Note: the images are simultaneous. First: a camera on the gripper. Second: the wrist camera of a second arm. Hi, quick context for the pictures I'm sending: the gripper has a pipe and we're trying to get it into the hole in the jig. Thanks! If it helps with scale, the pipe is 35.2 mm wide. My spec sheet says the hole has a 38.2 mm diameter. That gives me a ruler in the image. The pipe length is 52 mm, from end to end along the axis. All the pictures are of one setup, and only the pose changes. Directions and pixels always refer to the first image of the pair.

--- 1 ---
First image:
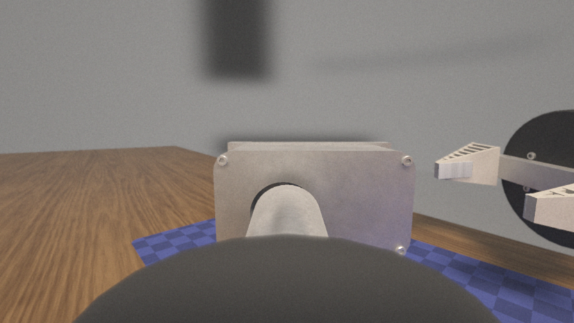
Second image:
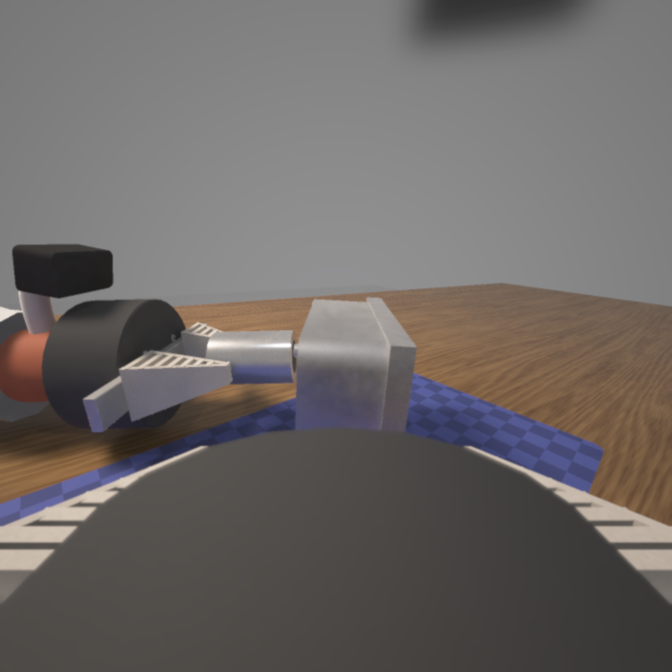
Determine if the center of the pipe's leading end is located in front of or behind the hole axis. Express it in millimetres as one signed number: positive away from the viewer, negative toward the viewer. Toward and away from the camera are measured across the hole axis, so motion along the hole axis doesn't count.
-2.9
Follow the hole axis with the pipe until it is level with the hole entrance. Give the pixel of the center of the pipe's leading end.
(287, 210)

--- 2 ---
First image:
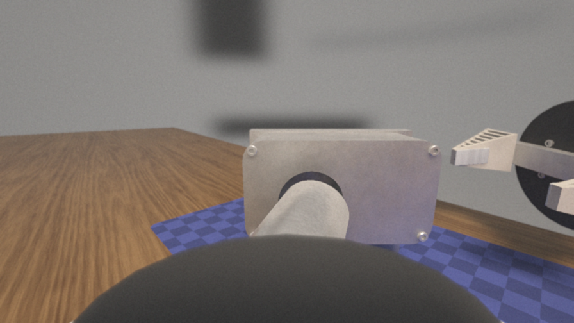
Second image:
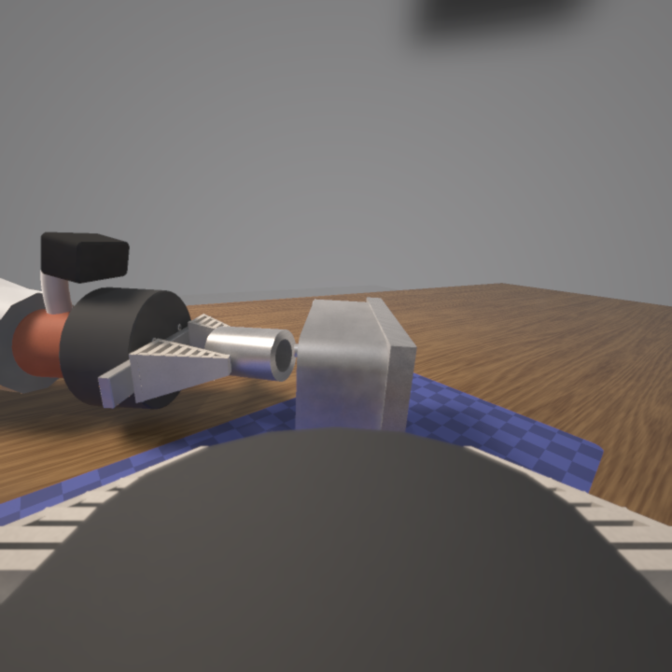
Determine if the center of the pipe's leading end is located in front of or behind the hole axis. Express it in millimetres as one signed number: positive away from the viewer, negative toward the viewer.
-2.2
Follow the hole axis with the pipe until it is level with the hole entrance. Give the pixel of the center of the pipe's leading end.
(310, 199)

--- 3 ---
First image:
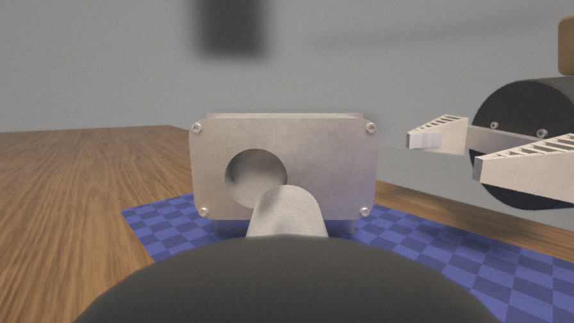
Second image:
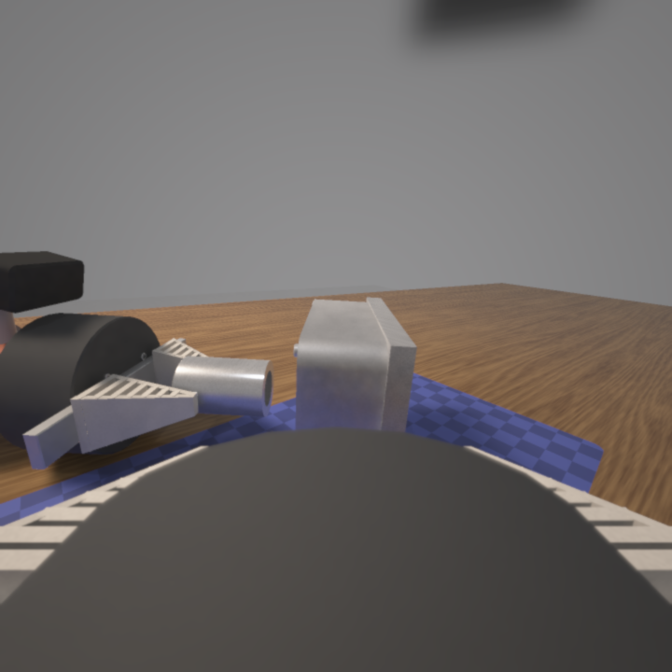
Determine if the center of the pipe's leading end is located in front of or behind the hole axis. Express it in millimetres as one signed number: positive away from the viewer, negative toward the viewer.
9.5
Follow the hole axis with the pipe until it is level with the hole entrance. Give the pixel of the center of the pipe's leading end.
(287, 199)
